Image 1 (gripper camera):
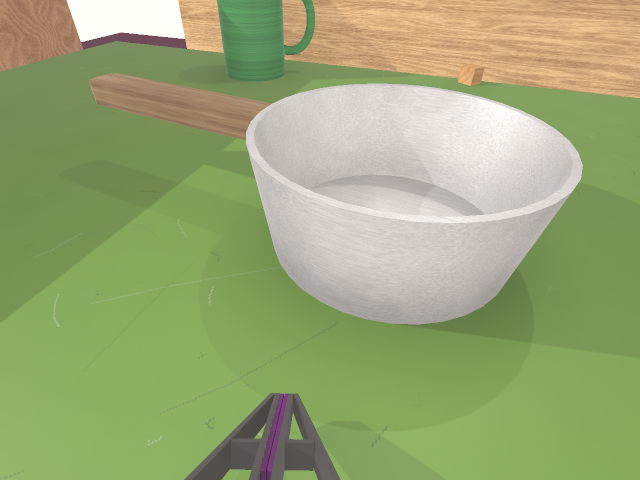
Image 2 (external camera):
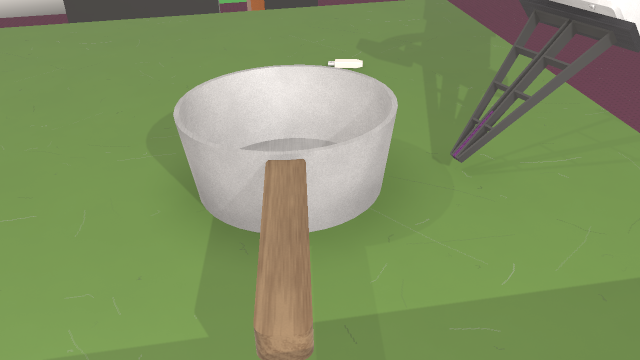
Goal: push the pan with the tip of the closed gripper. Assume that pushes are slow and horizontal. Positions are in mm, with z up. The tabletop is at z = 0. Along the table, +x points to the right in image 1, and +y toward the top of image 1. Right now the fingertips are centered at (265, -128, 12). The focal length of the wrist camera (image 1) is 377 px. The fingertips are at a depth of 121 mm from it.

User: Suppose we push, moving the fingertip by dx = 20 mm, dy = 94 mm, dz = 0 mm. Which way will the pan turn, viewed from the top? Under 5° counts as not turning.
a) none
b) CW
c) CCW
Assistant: b
